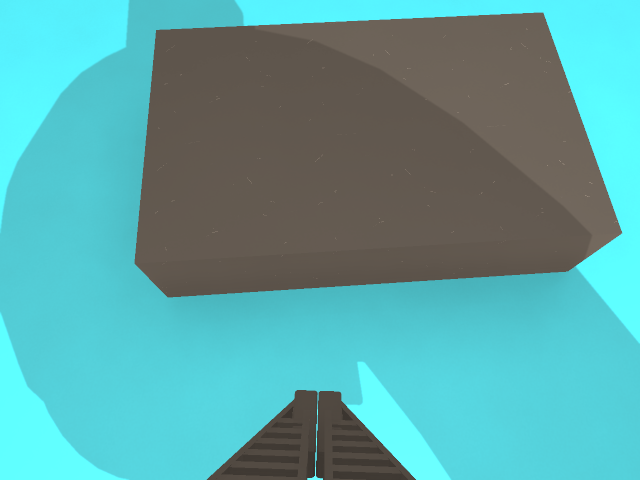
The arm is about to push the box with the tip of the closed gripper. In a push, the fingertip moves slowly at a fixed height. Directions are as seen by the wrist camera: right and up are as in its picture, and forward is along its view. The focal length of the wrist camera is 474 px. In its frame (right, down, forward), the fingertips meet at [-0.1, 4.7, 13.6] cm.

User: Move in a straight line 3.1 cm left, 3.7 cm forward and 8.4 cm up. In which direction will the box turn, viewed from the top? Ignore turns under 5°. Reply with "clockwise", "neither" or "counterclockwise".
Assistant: clockwise

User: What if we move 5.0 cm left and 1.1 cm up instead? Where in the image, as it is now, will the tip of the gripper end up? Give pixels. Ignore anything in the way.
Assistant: [143, 366]

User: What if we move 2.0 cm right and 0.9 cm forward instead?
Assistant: [381, 392]

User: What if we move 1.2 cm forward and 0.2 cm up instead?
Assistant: [317, 384]

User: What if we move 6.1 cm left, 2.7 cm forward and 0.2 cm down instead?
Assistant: [140, 381]
